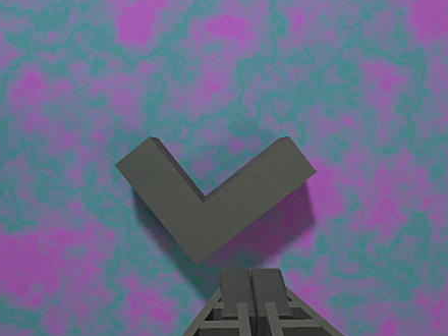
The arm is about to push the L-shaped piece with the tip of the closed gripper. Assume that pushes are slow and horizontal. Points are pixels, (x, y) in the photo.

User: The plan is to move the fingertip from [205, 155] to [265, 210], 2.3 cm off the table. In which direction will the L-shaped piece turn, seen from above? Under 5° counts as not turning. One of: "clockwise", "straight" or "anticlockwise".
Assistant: clockwise
